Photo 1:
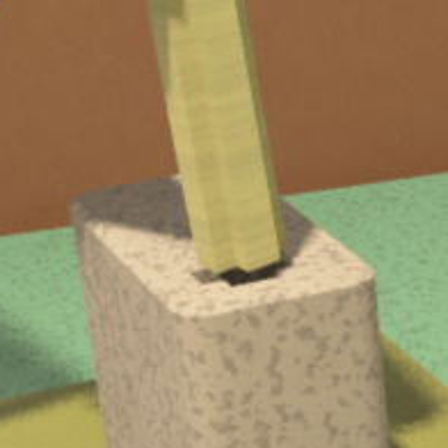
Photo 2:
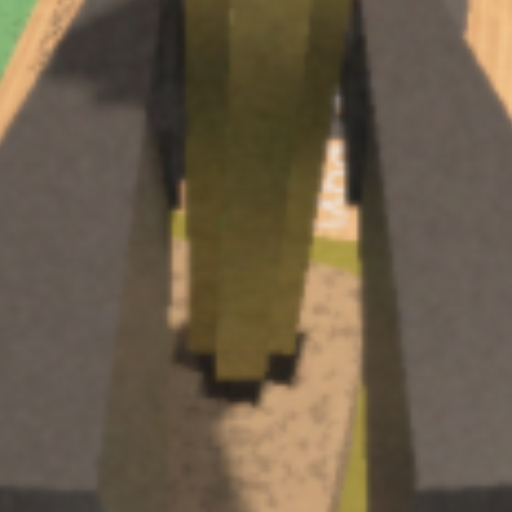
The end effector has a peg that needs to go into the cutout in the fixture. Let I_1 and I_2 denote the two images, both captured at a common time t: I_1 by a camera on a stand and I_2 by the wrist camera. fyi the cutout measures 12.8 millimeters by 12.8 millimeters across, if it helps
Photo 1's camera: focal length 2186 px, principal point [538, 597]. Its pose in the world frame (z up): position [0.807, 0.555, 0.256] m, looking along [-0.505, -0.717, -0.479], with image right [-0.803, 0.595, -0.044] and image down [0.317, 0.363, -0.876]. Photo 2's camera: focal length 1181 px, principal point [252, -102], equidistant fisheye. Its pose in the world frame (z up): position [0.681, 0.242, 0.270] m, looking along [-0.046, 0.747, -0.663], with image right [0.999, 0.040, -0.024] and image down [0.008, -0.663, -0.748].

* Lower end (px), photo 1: [242, 255]
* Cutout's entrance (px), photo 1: [241, 266]
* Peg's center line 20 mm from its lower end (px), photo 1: [216, 112]
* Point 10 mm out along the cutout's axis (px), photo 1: [233, 195]
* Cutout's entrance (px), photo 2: [239, 347]
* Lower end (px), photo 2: [240, 331]
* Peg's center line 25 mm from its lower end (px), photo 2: [250, 210]
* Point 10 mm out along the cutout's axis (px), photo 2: [236, 304]
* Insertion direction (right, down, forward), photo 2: [0.02, 0.75, 0.66]
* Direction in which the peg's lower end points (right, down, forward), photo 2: [-0.04, 0.73, 0.68]
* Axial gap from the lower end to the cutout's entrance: 1.8 mm
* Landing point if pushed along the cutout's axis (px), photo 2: [241, 338]
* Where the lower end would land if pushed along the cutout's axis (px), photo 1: [244, 268]
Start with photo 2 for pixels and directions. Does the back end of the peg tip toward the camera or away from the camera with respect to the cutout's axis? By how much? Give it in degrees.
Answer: 1° toward
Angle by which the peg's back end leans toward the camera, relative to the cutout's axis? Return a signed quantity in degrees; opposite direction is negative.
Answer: 1
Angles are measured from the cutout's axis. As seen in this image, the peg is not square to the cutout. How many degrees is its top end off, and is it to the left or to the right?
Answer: 4 degrees, to the right
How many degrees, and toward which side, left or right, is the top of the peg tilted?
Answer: 4 degrees, right
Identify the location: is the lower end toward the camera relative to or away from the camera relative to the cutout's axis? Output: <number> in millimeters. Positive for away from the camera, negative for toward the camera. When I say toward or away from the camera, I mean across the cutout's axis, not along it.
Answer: 1.0
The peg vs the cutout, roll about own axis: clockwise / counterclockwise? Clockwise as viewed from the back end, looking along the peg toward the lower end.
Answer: Counterclockwise
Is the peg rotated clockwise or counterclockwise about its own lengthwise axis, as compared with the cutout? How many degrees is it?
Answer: 12° counterclockwise
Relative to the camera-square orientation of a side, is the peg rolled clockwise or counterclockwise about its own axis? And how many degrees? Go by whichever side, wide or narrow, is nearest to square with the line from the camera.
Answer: 3° counterclockwise
